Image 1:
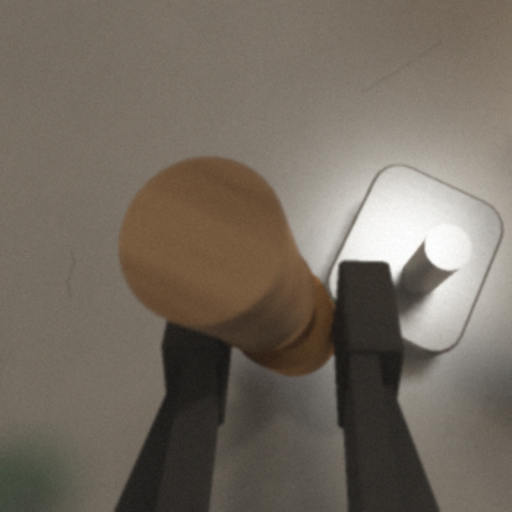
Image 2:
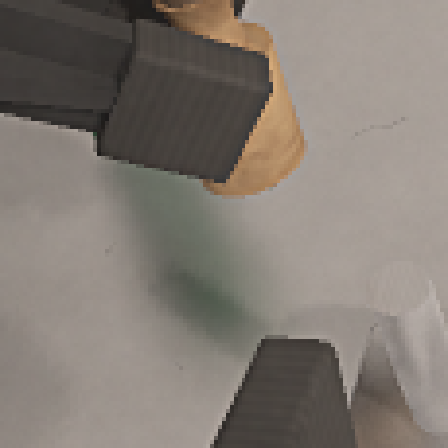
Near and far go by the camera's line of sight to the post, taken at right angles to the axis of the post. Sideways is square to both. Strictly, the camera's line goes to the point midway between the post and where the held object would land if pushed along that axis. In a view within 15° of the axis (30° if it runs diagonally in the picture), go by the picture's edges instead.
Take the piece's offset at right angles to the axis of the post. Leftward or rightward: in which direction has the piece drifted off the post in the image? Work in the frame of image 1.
Leftward

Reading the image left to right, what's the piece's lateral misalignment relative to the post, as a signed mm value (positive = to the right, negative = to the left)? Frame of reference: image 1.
-31.0 mm

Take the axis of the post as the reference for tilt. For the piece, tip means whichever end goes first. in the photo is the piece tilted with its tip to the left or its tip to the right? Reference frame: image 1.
right

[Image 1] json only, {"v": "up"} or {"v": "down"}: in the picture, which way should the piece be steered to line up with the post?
{"v": "up"}

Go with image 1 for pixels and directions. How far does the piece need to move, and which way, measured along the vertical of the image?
16.3 mm toward the top
